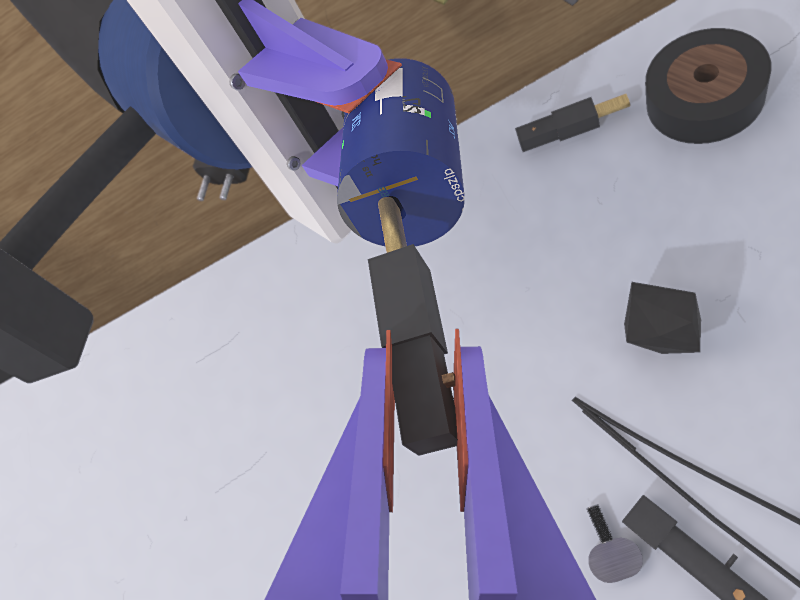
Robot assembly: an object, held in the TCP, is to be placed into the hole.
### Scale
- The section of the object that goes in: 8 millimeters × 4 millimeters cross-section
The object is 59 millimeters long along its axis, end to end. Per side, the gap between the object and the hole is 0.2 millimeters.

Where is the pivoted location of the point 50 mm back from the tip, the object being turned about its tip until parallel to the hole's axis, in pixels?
[387, 383]
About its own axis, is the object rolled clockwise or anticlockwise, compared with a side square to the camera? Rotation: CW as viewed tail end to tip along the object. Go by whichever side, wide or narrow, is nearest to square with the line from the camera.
anticlockwise
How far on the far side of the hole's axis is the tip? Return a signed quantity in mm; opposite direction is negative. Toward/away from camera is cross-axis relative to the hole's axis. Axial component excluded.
-2.8
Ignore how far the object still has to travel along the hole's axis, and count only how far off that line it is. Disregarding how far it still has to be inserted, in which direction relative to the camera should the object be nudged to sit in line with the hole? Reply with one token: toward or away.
away
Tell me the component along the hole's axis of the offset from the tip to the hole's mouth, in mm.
2.3 mm
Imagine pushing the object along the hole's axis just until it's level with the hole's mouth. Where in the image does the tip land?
[389, 199]
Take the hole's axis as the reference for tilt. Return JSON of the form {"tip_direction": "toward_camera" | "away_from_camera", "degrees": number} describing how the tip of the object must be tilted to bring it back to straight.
{"tip_direction": "away_from_camera", "degrees": 10.2}
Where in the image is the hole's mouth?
[394, 208]
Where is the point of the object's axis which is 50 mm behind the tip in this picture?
[425, 400]
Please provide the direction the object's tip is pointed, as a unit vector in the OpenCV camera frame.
[-0.16, -0.86, 0.48]
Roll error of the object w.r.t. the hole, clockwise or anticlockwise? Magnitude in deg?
clockwise, 2.3°
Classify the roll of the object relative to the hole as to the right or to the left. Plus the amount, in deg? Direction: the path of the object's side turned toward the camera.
right, 2.3°
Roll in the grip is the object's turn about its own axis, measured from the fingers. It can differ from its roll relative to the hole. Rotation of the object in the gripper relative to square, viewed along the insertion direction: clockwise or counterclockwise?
Counterclockwise
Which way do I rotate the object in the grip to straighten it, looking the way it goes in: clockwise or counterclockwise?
clockwise
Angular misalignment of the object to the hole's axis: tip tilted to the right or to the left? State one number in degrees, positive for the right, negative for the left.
-8.8
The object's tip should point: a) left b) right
b
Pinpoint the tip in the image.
[388, 206]
